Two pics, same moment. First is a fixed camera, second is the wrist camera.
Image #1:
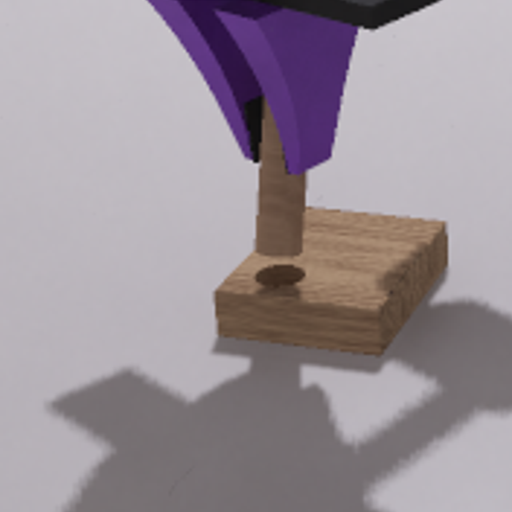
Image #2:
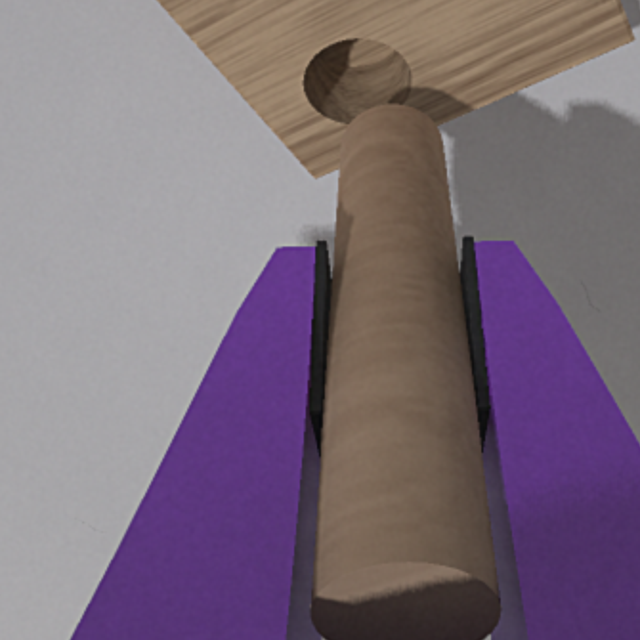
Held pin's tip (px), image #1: (278, 251)
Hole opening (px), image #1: (279, 275)
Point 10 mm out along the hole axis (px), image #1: (277, 242)
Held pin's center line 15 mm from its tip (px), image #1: (281, 197)
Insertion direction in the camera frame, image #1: [0.02, 0.92, 0.40]
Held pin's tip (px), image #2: (392, 149)
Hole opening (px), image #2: (357, 83)
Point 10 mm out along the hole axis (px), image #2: (360, 136)
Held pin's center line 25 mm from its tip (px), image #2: (395, 281)
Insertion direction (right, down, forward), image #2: [-0.05, -0.75, 0.66]
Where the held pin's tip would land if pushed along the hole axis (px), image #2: (387, 98)
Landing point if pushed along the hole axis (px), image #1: (280, 283)
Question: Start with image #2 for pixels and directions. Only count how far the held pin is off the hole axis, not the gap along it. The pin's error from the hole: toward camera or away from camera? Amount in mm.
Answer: Away from camera, 3 mm.
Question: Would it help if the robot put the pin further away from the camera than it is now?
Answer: No
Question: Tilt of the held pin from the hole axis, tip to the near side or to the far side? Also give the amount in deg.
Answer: 12° to the far side
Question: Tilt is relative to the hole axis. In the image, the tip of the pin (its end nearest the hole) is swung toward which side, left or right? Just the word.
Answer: right
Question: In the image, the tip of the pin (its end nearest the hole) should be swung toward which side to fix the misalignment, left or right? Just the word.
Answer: left
